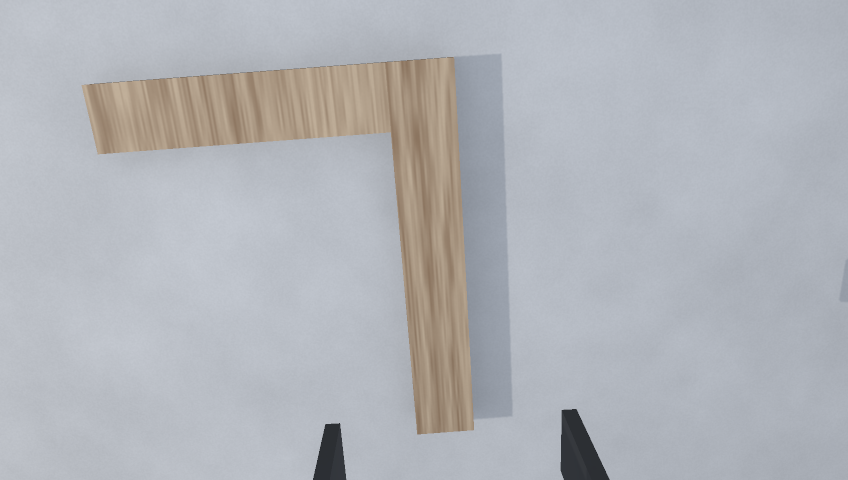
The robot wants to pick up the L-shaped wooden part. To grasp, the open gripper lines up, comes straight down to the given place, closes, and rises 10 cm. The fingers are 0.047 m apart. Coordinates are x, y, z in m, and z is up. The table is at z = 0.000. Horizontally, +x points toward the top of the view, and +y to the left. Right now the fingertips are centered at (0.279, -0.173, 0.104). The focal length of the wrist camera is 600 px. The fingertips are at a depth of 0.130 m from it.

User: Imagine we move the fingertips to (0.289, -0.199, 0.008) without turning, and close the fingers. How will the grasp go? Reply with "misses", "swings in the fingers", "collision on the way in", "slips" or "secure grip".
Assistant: collision on the way in

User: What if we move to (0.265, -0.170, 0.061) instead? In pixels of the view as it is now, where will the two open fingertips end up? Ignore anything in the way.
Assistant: (351, 397) and (512, 387)
